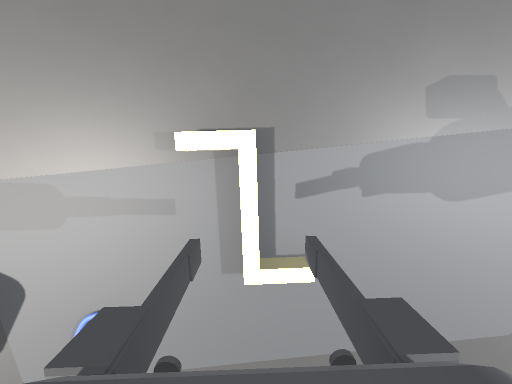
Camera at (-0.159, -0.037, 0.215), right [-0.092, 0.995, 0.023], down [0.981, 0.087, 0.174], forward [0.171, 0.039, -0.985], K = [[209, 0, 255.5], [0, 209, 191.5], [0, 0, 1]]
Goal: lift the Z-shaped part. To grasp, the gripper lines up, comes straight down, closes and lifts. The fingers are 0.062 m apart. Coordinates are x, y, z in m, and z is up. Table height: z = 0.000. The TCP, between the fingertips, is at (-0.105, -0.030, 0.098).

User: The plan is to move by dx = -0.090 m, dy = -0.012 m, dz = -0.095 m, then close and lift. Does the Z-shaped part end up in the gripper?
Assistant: No

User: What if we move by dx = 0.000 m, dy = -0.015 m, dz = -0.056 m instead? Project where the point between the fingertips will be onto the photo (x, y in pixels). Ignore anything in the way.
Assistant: (234, 218)

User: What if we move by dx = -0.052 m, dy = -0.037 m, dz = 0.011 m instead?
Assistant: (187, 155)

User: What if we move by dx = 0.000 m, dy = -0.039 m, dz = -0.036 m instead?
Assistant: (201, 223)

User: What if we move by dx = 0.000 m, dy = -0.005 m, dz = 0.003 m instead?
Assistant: (243, 249)

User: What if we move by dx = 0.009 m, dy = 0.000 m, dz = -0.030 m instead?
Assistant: (251, 242)

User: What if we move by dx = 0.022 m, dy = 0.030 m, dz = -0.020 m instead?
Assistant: (291, 268)

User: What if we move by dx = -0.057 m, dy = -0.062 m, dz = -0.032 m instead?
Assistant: (170, 143)
